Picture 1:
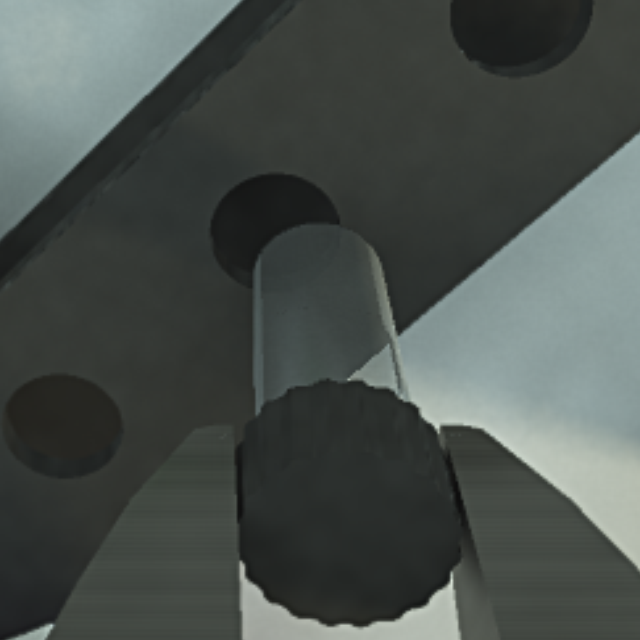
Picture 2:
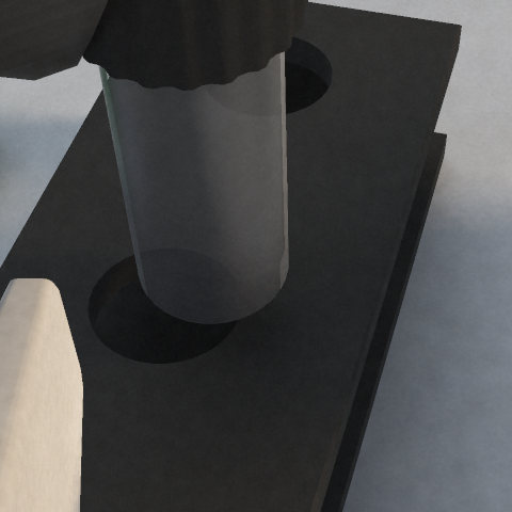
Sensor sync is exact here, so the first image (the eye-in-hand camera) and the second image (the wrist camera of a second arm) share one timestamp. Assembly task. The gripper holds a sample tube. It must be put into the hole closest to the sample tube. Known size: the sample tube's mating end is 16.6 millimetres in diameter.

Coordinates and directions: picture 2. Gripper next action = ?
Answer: Swing the sample tube's back end 4° away from the viewer, pivoting on its tip. Shift the sample tube 5.9 mm to the left and 0.9 mm away from the viewer. Then push it straight in.
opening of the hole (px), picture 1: (275, 233)
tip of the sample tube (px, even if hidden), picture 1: (317, 275)
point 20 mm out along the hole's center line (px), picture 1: (286, 309)
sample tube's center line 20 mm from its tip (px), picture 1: (328, 369)
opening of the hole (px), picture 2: (164, 303)
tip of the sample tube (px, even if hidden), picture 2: (213, 268)
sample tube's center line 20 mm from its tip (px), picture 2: (200, 138)
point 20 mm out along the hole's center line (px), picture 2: (147, 173)
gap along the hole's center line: 6.0 mm
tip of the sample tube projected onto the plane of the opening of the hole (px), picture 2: (216, 304)
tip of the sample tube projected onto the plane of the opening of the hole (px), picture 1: (312, 254)
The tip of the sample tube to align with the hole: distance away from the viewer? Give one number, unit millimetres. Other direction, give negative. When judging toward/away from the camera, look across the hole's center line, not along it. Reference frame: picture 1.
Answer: -4.0
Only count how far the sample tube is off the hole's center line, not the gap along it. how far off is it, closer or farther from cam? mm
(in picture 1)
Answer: farther, 4.0 mm
